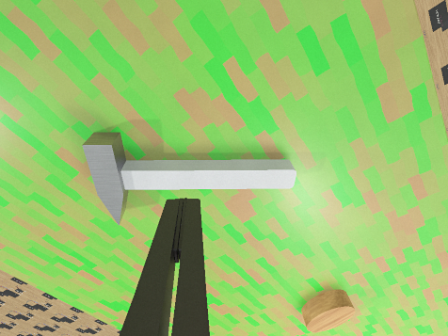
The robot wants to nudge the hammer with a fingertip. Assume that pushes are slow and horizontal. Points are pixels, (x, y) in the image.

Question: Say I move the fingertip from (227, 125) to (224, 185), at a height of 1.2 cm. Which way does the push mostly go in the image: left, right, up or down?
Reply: down

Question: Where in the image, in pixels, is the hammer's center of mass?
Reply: (121, 174)

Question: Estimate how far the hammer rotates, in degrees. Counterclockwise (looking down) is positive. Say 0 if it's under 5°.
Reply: -15
